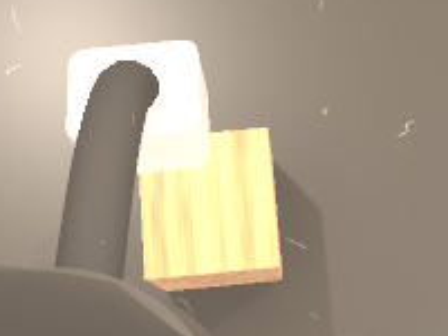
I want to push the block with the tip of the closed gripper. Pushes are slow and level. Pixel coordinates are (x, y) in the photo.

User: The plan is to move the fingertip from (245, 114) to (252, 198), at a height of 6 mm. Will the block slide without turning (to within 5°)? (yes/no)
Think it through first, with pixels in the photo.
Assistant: In the photo, it goes mostly down.
The center of mass is at (214, 213). Projected to the push's height, it's at (218, 221).
The push's line passes right of the center of mass.
Pushing down, right of the center of mass, turns it clockwise.
Answer: no
